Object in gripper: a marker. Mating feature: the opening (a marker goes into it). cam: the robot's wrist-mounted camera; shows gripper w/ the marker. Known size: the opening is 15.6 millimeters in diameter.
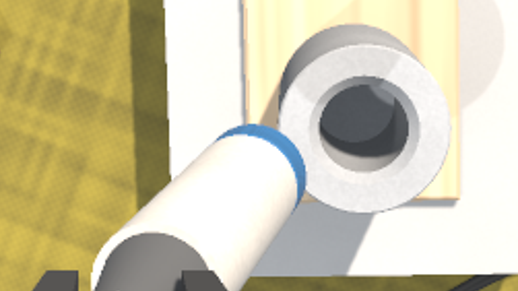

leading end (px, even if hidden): (255, 173)
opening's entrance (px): (364, 130)
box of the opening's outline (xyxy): [319, 86, 409, 174]
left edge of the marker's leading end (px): (211, 170)
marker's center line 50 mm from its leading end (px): (165, 279)
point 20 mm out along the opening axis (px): (370, 149)

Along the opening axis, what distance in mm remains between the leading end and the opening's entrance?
Can't tell exactly when looking along the axis: probably 32 to 58 mm. A look from the side would help.
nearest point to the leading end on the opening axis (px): (381, 178)
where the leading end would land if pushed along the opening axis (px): (261, 126)

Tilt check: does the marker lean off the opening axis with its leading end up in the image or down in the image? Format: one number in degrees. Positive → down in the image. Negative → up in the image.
-4

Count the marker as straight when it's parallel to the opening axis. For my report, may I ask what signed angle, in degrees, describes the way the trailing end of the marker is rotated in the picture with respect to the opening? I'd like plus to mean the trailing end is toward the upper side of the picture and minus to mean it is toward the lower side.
-4°
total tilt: 11 degrees
